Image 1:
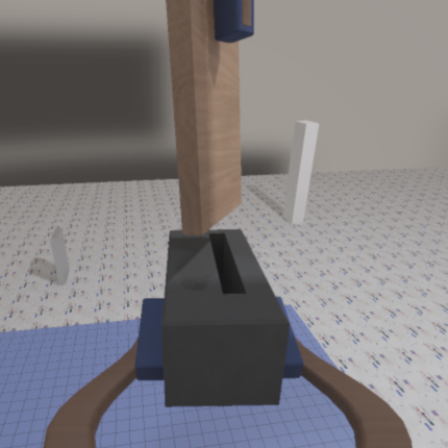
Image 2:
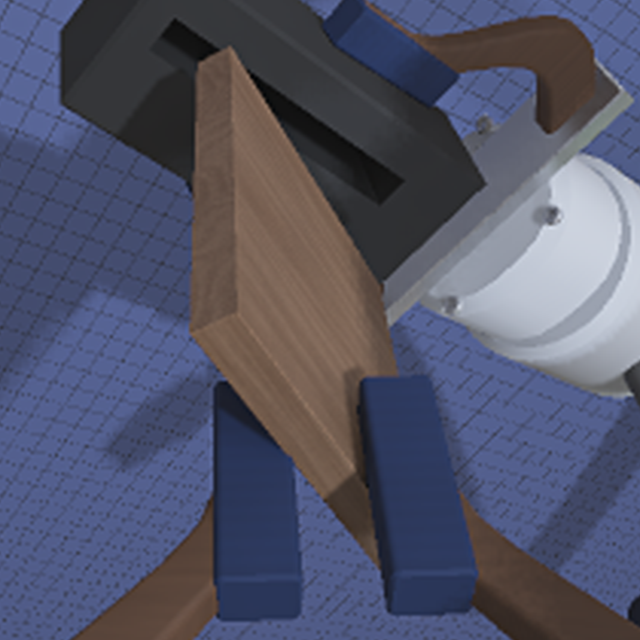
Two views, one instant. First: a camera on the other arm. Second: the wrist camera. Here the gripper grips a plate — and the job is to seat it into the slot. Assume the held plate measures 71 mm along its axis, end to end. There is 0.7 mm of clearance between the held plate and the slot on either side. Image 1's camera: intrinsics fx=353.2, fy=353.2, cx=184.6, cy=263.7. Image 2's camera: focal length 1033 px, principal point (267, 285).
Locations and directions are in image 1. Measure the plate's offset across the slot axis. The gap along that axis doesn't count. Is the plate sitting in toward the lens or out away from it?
in
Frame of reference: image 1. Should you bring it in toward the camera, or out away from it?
Out away from it
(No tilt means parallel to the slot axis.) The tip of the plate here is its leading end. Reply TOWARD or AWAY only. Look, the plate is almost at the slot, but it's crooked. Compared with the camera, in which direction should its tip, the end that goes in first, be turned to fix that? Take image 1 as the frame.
AWAY
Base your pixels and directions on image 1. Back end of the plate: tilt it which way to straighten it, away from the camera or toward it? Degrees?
Toward the camera, 5°
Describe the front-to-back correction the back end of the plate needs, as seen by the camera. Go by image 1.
Leaning toward the camera
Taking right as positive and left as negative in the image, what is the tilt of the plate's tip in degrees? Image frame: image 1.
4°
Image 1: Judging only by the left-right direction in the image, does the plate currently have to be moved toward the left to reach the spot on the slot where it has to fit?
No
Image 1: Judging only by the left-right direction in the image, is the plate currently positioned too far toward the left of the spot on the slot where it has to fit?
Yes
